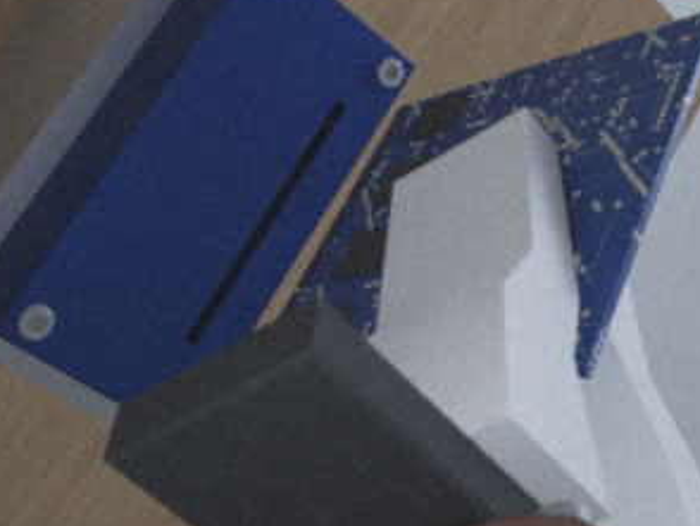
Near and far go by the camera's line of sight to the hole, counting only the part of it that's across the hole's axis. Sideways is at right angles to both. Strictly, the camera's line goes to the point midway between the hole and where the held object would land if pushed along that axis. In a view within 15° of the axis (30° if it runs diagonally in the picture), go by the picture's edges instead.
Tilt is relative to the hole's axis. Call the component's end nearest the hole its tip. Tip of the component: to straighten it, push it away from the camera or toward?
Away
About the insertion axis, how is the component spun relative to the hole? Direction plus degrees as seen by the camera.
CW 7.7°
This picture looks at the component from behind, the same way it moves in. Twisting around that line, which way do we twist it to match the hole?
Counterclockwise.
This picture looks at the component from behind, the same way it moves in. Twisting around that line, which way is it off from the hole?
Clockwise.
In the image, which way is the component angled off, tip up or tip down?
Tip down
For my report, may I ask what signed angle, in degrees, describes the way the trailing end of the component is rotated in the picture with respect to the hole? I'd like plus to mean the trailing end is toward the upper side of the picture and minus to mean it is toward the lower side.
+17.5°
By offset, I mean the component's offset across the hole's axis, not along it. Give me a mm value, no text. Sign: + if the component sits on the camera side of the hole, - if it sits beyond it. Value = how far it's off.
14
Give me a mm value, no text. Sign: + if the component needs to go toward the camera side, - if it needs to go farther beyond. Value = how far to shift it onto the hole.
-14
